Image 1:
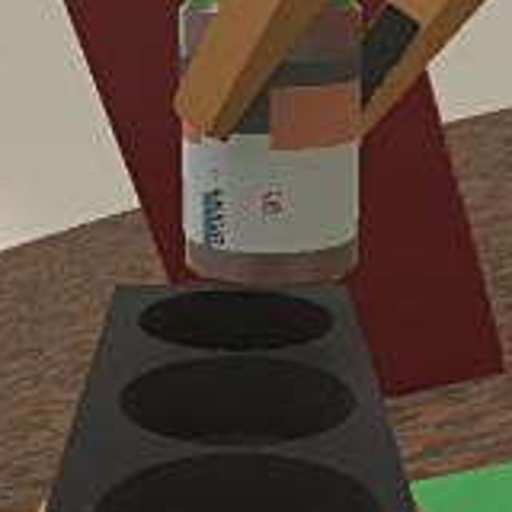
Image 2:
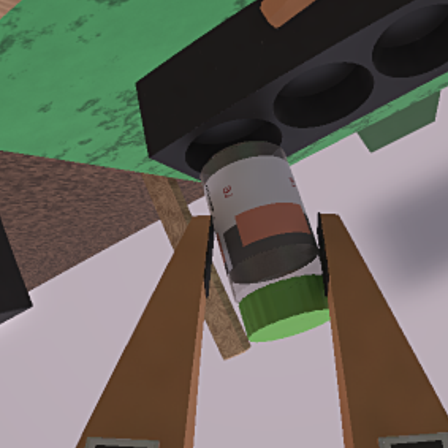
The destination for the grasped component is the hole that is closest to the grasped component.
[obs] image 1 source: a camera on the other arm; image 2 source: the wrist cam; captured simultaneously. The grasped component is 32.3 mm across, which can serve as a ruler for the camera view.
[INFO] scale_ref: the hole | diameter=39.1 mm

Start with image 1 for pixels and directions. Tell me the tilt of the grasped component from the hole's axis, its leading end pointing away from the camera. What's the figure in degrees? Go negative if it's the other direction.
1
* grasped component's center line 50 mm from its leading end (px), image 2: [281, 288]
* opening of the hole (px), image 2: [234, 148]
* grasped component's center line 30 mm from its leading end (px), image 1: [270, 113]
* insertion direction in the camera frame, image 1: [0.00, 0.88, 0.48]
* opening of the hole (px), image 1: [236, 317]
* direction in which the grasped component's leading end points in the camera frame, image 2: [-0.28, -0.88, 0.38]
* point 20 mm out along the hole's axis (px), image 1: [236, 219]
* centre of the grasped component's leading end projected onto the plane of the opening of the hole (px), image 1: [270, 325]
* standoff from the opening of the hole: 11.6 mm
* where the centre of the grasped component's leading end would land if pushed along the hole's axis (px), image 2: [234, 137]
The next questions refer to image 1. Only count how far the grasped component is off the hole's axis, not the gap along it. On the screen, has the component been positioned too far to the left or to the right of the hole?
It has been positioned too far to the right.
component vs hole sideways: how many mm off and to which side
6.6 mm, right
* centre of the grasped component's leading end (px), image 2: [241, 162]
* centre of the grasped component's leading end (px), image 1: [271, 268]
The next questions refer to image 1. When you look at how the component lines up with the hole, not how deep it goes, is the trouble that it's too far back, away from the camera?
No
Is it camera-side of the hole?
Yes.
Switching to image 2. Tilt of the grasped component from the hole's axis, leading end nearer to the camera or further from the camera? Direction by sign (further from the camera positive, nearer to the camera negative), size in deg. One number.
0
